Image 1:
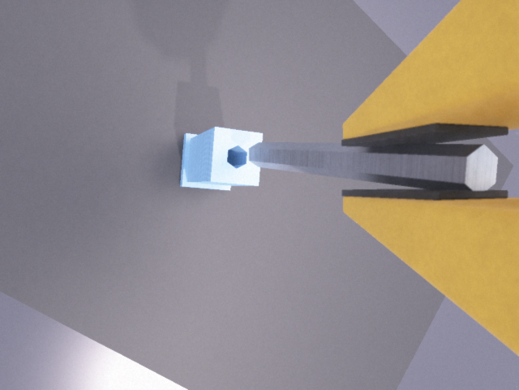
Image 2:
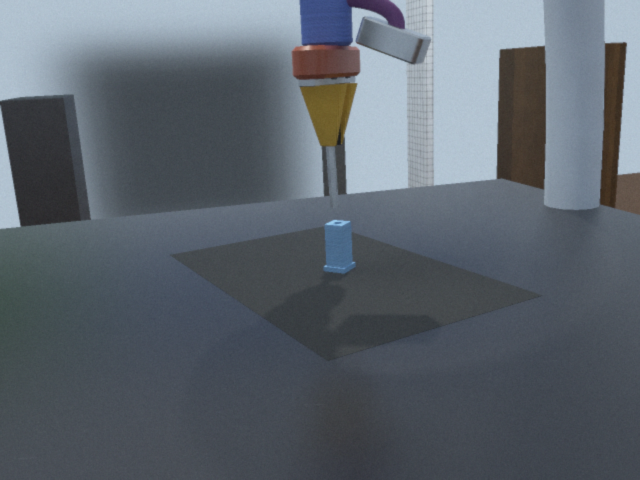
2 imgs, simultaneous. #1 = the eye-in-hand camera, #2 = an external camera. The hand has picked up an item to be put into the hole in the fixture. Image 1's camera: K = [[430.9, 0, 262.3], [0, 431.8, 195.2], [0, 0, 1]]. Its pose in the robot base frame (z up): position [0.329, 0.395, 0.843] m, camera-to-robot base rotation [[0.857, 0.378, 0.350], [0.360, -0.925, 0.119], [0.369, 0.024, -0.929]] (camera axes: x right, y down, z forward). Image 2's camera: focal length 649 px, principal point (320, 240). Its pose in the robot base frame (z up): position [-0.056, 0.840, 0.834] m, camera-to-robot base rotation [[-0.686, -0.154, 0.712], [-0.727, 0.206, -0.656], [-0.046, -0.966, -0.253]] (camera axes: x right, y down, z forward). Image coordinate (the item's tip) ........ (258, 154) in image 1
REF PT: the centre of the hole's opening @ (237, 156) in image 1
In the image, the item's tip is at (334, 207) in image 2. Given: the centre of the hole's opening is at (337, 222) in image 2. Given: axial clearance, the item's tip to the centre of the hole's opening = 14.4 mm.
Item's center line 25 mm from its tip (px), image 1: (296, 157)
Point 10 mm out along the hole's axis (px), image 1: (246, 155)
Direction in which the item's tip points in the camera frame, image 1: [-0.43, -0.12, 0.89]
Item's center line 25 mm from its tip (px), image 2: (332, 181)
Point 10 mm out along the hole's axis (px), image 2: (337, 212)
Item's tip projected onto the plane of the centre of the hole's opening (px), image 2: (335, 222)
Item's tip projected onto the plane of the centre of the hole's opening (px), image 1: (244, 157)
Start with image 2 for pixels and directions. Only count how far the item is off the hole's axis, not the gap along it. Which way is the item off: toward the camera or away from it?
Away from the camera, 1.0 mm.
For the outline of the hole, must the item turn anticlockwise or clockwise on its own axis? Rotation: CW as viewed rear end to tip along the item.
Clockwise
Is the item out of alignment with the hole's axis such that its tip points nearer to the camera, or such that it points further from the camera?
Nearer
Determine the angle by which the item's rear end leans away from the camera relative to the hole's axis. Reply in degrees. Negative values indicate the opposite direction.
7
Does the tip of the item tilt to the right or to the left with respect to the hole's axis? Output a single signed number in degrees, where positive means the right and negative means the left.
2
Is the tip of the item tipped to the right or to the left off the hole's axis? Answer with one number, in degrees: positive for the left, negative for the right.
-2
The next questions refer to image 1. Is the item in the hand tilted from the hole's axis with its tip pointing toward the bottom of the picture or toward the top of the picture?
Up
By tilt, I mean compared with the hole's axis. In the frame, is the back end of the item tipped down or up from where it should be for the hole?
down
